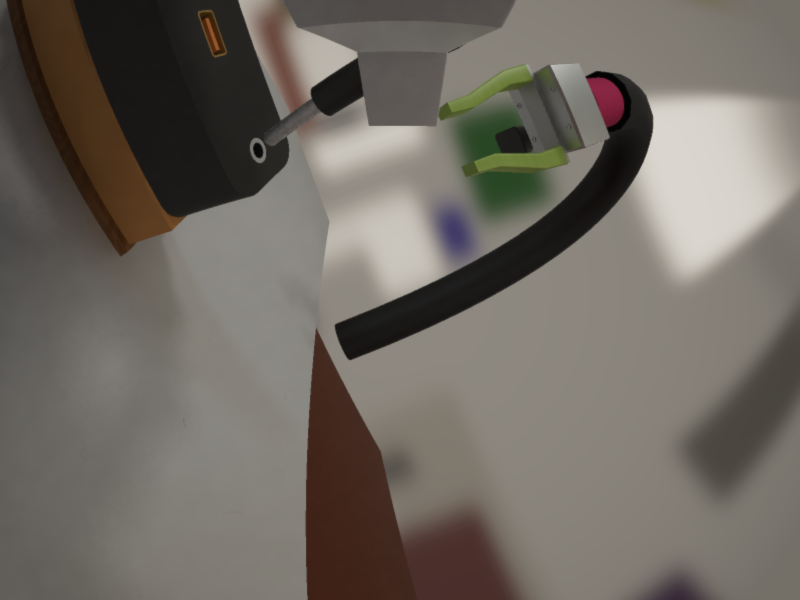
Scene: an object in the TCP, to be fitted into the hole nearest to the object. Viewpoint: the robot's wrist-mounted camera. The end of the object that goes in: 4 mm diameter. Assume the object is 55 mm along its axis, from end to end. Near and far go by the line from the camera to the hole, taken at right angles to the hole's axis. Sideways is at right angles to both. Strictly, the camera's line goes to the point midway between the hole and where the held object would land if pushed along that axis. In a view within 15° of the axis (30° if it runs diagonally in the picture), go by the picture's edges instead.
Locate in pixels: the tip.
(267, 140)
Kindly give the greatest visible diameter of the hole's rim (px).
16 px
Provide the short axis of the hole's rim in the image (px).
10 px
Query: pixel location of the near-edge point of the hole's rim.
(253, 152)
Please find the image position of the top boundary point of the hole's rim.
(255, 142)
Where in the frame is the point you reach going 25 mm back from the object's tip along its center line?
(348, 84)
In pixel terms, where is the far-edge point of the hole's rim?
(262, 148)
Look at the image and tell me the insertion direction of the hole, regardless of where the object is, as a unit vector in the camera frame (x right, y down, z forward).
[-0.96, 0.05, 0.26]
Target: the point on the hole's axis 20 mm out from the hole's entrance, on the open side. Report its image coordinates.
(324, 130)
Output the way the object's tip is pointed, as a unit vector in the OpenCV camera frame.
[-0.86, 0.25, 0.45]
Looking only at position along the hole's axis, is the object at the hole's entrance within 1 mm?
no
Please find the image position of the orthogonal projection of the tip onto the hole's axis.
(277, 144)
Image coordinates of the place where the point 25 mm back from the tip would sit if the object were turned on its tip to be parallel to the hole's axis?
(362, 114)
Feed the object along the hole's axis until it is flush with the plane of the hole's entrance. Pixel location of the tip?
(248, 147)
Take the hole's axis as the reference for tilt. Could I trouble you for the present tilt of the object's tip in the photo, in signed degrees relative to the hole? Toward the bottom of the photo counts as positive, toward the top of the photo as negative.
+16°
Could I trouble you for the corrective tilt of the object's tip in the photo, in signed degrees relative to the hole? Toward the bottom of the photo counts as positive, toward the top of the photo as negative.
-16°
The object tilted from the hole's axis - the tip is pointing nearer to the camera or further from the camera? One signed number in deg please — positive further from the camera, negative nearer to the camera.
4
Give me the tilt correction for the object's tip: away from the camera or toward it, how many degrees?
Toward the camera, 4°
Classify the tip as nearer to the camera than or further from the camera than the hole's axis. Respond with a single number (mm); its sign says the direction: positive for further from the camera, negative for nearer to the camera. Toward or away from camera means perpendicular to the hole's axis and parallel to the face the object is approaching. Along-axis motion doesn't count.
-3.8
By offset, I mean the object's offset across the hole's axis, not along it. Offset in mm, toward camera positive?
3.8 mm
